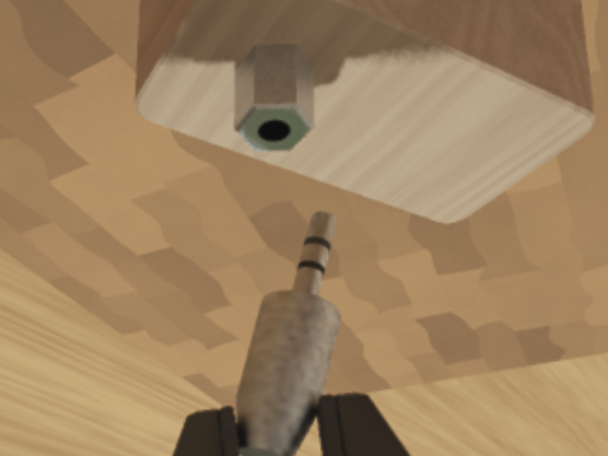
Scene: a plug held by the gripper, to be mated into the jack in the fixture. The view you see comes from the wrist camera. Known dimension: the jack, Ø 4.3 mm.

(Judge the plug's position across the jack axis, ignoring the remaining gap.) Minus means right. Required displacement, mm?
6 mm
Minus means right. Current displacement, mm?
-6 mm
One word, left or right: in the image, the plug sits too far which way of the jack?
right
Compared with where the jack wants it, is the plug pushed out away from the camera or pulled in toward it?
Pushed out
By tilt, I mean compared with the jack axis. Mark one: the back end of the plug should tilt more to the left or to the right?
right
